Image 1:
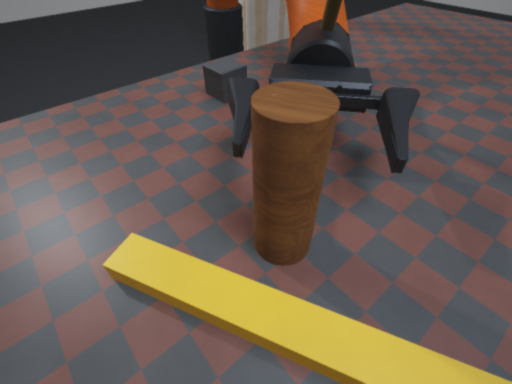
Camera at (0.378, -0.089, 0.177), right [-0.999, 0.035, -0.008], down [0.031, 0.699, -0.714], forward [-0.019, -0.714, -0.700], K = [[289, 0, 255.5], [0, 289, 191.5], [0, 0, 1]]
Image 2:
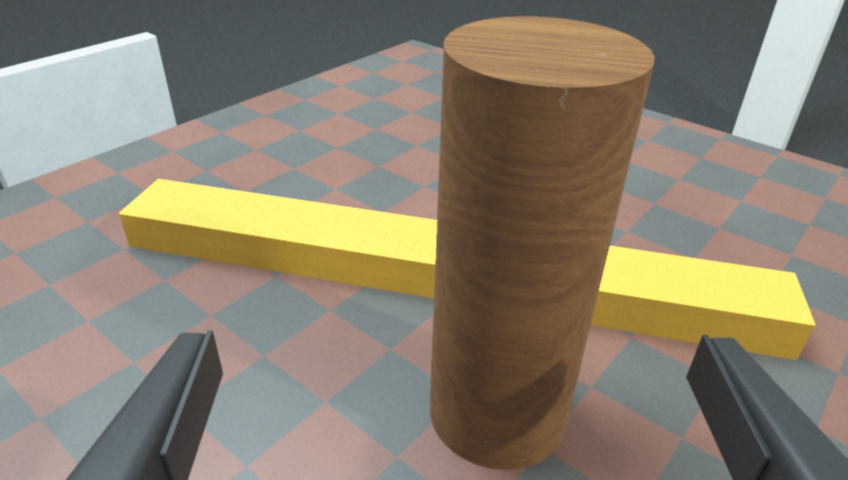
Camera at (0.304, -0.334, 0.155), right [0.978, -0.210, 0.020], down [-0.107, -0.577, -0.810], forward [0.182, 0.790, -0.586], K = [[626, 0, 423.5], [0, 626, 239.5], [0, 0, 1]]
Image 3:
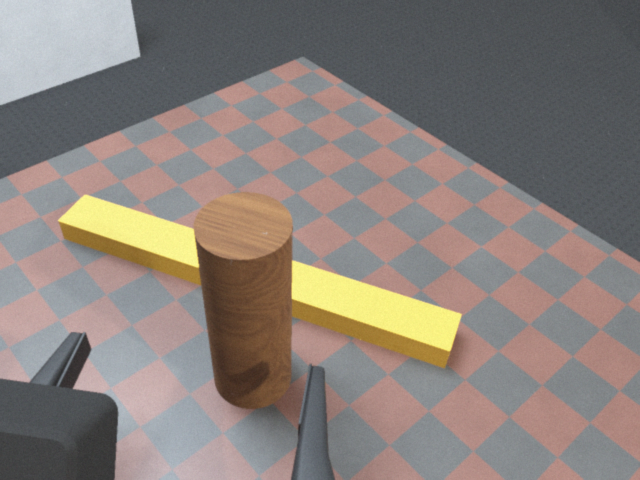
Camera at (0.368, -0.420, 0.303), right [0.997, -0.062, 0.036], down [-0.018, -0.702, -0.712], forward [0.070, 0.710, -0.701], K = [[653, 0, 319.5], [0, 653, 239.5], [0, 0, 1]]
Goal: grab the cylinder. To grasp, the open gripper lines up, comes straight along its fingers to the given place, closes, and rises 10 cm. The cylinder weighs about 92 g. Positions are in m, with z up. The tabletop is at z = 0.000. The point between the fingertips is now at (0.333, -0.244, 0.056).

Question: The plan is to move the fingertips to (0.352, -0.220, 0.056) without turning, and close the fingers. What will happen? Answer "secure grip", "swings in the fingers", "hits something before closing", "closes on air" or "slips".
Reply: secure grip

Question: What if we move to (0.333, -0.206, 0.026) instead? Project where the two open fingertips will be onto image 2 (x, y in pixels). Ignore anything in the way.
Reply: (243, 332) and (594, 336)
